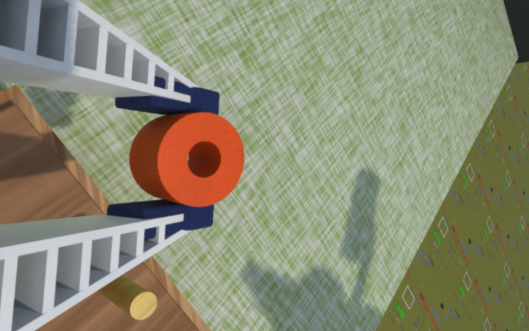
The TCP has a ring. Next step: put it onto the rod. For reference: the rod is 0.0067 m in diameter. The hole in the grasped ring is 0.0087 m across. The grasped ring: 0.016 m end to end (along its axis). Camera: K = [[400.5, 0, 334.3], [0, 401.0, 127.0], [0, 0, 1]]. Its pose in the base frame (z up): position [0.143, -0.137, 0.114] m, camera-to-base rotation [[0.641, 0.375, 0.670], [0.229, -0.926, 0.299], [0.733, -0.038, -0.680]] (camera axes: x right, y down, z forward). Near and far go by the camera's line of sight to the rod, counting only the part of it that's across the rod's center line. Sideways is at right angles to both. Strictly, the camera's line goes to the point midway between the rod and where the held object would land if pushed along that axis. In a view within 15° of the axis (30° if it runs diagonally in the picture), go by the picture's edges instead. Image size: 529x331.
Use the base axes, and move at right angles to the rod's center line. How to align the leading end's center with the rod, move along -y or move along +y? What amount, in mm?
-y, 37.3 mm

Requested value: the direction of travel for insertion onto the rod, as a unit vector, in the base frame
[0.00, 0.00, -1.00]

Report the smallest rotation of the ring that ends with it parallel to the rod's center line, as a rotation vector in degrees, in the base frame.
[-1, 0, 0]

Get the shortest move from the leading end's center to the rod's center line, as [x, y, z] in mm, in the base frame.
[7.6, -37.3, 0.0]
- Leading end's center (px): [173, 156]
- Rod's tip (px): [143, 305]
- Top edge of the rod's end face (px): [149, 292]
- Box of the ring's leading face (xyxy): [128, 115, 211, 199]
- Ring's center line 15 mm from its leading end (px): [201, 159]
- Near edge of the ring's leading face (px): [133, 138]
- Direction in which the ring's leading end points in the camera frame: [-0.73, 0.01, 0.68]
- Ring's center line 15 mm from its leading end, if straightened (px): [201, 157]
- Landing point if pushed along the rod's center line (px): [168, 156]
